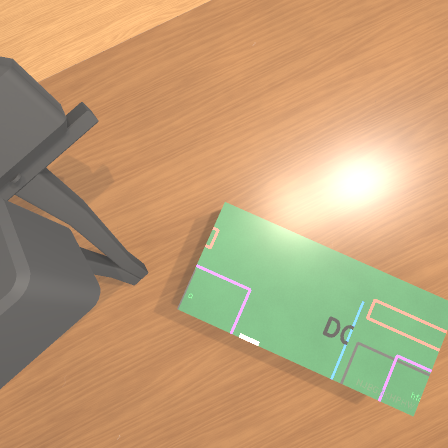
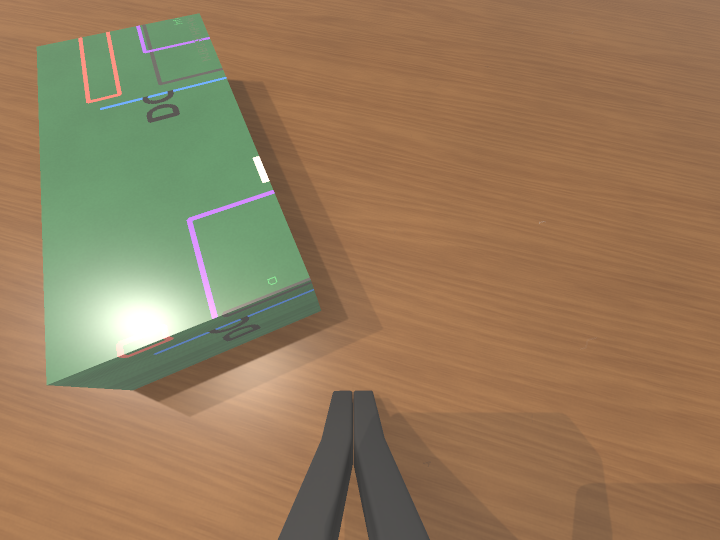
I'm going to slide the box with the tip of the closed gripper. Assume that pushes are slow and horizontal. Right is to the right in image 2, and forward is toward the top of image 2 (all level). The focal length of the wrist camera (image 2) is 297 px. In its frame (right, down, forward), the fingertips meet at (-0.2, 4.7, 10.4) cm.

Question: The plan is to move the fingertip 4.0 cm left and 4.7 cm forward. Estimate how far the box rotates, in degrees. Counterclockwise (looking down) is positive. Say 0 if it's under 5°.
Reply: 0

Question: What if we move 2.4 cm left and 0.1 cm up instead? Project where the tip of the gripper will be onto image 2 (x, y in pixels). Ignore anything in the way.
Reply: (282, 404)
